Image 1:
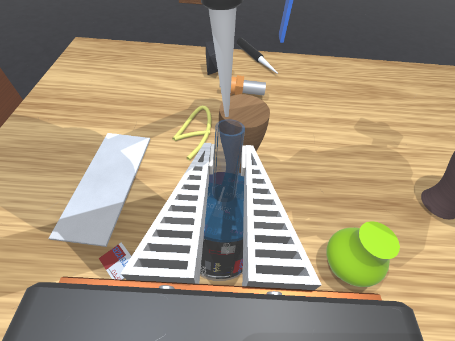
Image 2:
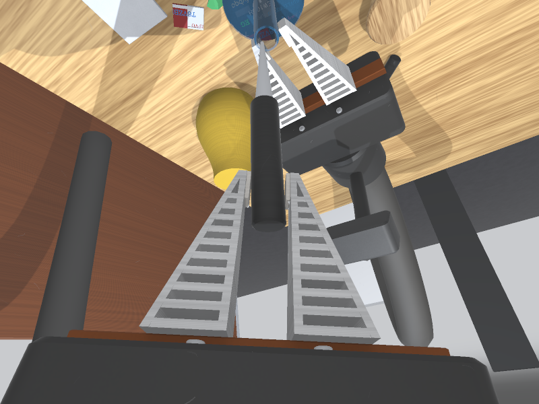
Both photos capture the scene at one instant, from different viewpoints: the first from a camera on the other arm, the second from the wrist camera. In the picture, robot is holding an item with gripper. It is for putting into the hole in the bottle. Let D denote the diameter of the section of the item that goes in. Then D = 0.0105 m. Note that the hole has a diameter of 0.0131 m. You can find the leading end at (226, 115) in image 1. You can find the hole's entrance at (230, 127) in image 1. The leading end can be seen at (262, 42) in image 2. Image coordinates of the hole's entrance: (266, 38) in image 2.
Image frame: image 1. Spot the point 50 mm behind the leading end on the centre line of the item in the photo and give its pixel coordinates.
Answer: (222, 8)
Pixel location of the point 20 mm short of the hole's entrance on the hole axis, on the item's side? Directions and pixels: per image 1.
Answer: (233, 92)
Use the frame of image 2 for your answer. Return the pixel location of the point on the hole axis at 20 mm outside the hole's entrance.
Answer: (267, 55)
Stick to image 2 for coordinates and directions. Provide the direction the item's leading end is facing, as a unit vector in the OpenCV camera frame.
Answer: [-0.04, -0.89, 0.45]
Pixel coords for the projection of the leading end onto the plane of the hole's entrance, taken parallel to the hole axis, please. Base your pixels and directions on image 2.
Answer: (261, 38)
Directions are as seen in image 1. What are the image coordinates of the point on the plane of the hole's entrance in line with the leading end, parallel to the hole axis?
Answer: (226, 125)
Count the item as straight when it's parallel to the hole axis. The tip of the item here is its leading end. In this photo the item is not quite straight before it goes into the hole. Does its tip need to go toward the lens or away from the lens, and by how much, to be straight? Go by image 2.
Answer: Away from the lens, 10°
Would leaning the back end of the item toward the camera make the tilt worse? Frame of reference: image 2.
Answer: No
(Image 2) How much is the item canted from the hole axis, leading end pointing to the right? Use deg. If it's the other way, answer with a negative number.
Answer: 1
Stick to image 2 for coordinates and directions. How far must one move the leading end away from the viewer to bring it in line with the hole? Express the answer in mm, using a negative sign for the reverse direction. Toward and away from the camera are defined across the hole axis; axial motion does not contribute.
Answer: 1
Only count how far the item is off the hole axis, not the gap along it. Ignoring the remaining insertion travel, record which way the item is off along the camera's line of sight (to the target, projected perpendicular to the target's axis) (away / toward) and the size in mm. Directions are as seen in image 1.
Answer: Away, 2 mm
